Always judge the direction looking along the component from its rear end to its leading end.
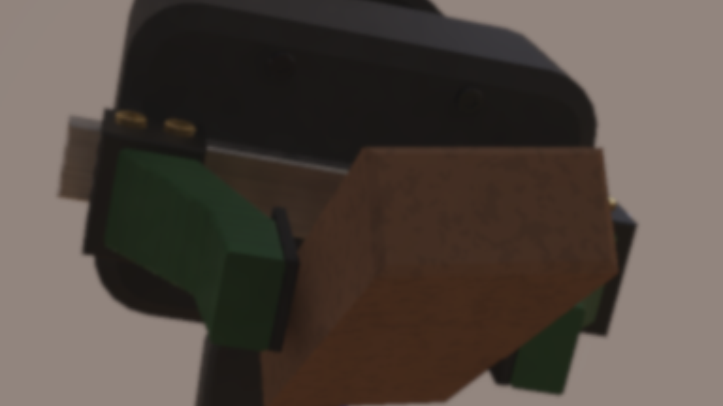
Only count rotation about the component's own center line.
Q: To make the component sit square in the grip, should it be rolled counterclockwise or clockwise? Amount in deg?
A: 11° counterclockwise
